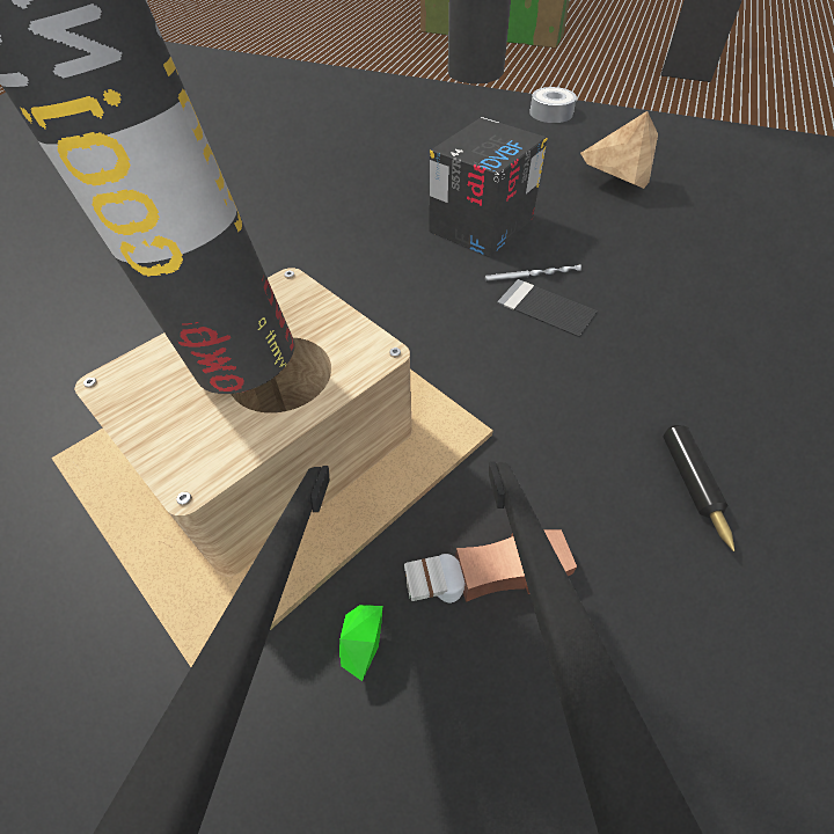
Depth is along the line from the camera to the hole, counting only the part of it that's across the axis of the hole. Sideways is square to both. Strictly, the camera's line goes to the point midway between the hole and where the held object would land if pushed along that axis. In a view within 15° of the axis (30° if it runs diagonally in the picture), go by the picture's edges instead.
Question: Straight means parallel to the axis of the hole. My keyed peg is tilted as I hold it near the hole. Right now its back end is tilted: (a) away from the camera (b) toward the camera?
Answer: a

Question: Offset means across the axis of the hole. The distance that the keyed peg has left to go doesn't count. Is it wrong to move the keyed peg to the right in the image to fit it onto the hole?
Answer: No

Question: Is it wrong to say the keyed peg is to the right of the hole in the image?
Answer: Yes

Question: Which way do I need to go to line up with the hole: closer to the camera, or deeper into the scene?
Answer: Closer to the camera.

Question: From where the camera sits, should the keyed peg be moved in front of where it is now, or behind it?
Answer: in front

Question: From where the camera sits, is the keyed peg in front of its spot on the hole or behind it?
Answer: behind

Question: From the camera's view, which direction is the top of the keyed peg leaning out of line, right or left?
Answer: Left

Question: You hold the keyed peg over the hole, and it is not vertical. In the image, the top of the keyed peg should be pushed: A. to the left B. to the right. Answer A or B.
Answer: B

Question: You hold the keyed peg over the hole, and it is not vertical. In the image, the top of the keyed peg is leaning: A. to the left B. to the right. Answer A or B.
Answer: A
